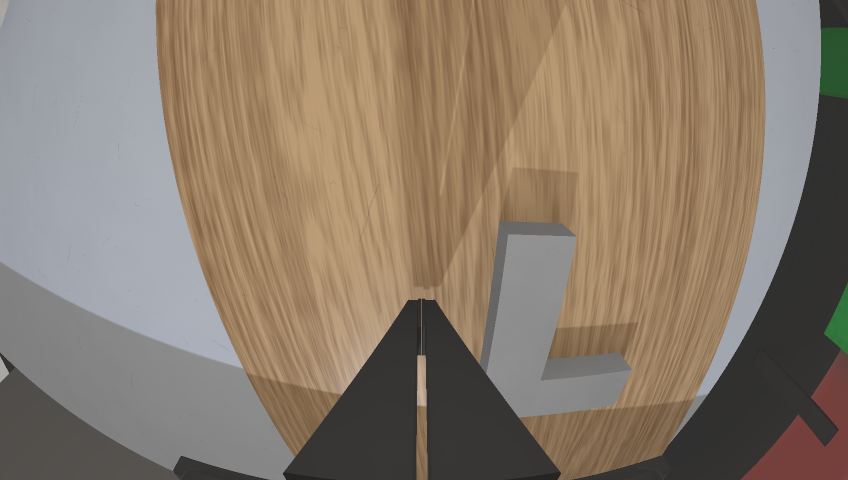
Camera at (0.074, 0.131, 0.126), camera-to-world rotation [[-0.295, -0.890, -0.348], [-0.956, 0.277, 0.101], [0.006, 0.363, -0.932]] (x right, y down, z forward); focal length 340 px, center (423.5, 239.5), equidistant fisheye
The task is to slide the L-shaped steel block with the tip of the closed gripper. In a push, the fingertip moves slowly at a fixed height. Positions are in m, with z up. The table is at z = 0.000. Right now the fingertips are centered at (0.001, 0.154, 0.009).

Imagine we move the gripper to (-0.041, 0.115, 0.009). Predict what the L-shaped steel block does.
It slides along with almost no turn.

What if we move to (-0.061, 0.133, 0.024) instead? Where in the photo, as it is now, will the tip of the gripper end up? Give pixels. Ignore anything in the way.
(503, 418)

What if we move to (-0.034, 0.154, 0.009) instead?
(444, 371)
